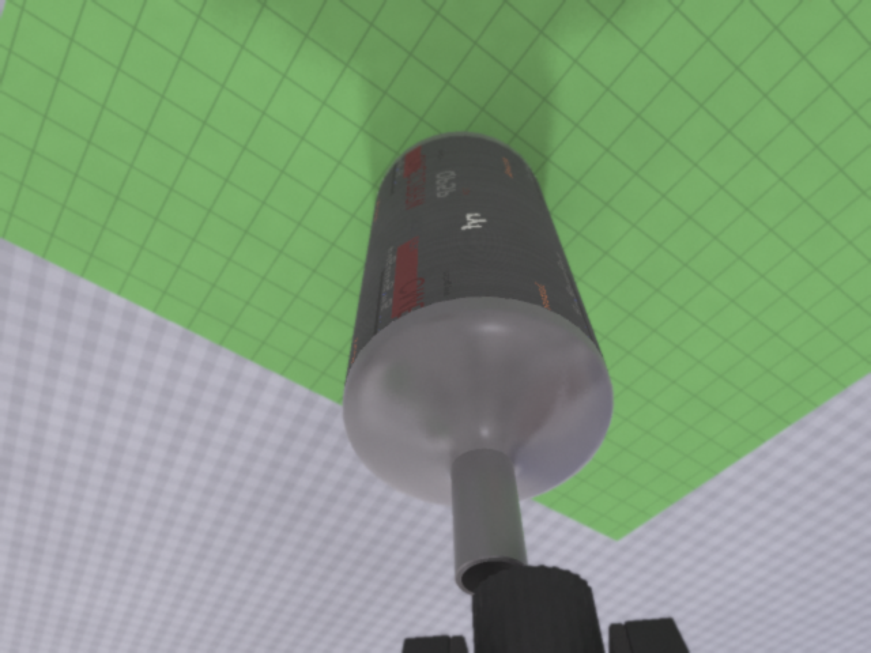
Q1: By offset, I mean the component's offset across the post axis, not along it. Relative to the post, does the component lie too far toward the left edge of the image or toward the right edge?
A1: It lies too far toward the right edge.
